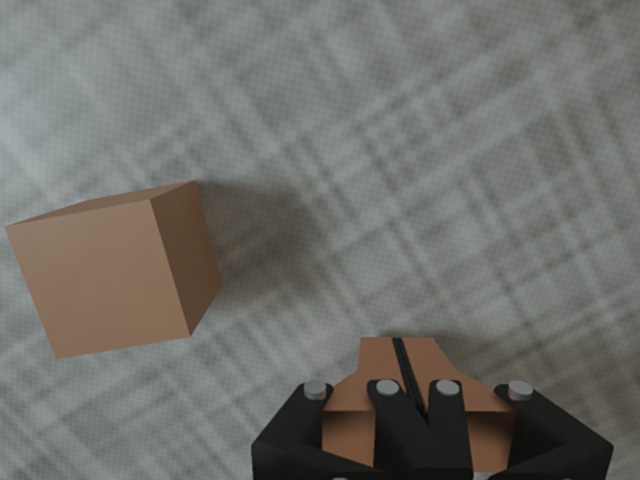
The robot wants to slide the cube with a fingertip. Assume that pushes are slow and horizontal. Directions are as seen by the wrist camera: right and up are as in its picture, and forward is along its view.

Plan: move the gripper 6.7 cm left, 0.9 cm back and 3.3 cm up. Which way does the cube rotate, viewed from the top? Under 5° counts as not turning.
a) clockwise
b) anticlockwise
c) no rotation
a

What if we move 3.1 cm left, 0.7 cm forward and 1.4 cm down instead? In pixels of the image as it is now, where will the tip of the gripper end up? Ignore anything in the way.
(283, 403)

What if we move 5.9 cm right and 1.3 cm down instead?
(611, 411)
